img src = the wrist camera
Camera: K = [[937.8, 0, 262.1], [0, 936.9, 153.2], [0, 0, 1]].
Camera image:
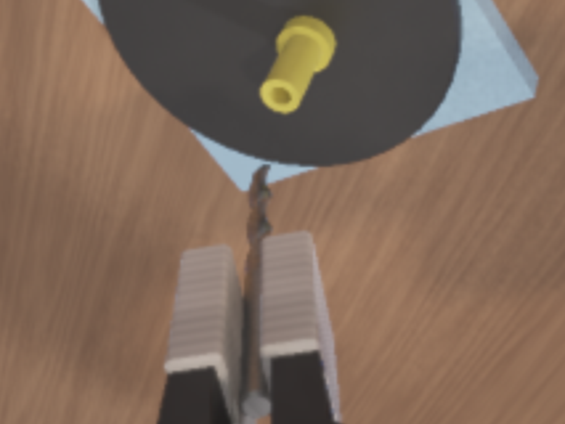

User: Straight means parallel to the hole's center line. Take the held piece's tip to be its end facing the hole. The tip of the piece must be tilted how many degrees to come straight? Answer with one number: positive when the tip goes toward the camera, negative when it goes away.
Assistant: +21.0°
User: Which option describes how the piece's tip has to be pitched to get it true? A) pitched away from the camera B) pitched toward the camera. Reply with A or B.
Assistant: B
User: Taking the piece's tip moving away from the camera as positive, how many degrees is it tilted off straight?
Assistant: 21.0°
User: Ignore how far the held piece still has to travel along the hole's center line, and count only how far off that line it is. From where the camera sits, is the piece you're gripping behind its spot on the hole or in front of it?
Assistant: In front
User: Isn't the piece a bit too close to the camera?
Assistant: Yes
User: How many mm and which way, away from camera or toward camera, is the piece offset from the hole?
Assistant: 2.9 mm toward the camera.
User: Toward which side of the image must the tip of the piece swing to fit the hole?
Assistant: Right
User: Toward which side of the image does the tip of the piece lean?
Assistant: Left
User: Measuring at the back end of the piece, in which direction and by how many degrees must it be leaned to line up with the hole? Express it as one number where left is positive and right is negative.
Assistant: +11.1°
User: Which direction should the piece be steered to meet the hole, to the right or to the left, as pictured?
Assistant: It should be steered to the left.
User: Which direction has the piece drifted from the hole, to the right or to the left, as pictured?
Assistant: It has drifted to the right.
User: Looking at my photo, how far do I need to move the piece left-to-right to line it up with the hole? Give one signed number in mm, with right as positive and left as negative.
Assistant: -3.3 mm
